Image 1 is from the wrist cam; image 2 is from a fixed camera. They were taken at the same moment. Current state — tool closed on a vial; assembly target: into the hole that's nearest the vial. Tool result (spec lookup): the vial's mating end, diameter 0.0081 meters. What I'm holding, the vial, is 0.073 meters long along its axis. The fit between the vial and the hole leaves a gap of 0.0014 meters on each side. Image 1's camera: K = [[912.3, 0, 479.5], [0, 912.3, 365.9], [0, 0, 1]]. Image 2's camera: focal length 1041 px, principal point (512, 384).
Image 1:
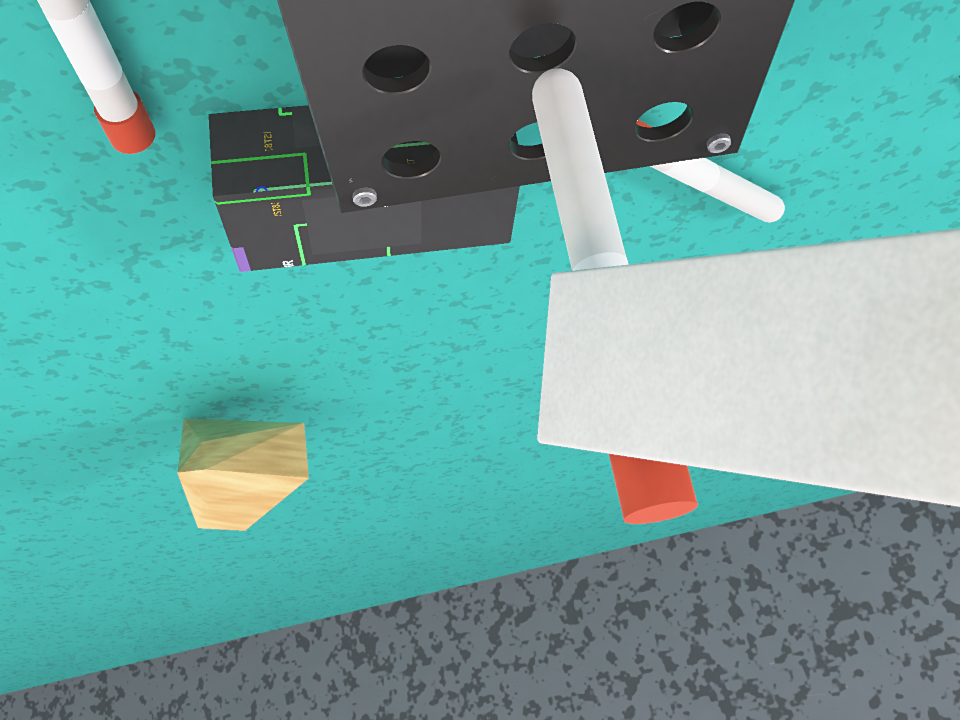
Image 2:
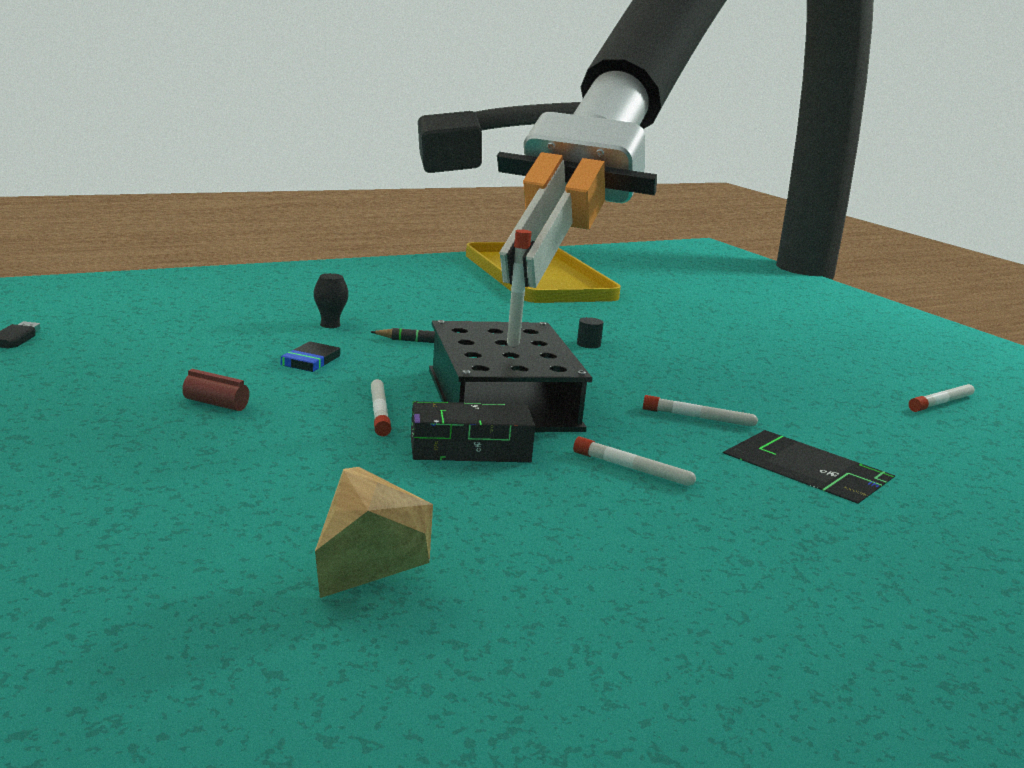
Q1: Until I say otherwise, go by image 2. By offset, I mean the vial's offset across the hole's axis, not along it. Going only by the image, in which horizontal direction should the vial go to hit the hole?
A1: Leftward
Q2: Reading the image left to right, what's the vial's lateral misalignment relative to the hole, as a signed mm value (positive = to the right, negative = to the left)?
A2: +0.7 mm
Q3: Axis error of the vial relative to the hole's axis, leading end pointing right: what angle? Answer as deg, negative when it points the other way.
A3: 0
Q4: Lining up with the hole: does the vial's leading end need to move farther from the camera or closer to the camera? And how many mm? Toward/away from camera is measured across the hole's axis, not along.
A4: 0.3 mm farther
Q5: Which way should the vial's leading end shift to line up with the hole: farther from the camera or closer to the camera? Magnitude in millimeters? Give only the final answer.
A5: 0.3 mm farther
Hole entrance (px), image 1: (542, 49)
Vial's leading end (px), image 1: (552, 75)
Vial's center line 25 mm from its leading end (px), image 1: (584, 203)
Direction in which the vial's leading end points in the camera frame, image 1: [-0.16, -0.90, 0.40]
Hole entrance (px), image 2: (511, 355)
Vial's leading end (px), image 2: (512, 347)
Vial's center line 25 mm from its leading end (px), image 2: (516, 308)
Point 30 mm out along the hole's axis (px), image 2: (515, 309)
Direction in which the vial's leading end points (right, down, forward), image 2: [-0.09, 0.93, 0.35]
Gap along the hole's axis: 5.3 mm
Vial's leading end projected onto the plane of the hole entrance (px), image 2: (512, 355)
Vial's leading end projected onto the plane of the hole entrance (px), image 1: (546, 50)
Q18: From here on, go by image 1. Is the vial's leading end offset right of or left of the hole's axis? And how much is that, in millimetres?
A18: 0.5 mm right
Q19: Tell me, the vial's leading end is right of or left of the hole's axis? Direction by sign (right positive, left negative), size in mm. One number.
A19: 0.5
